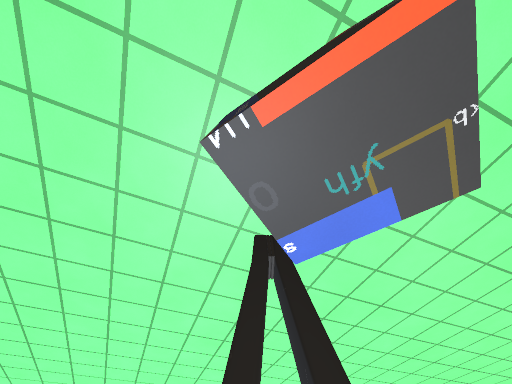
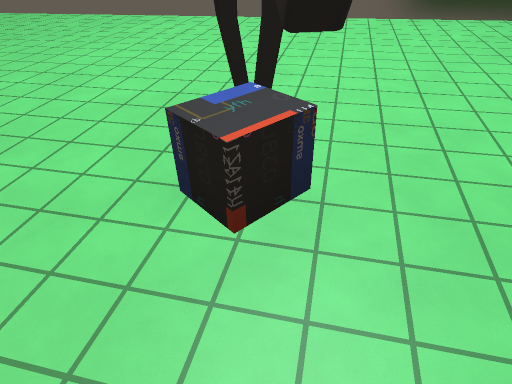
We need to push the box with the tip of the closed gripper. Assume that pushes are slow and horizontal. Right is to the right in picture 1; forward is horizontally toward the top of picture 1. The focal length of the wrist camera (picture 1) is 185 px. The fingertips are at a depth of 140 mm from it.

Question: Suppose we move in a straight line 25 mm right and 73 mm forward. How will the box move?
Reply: It slides along with almost no turn.

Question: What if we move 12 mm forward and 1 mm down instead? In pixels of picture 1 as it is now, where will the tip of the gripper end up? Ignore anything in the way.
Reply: (269, 233)

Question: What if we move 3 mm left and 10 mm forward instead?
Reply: (264, 236)

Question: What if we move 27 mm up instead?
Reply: (272, 279)

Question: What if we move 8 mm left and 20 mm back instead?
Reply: (258, 264)
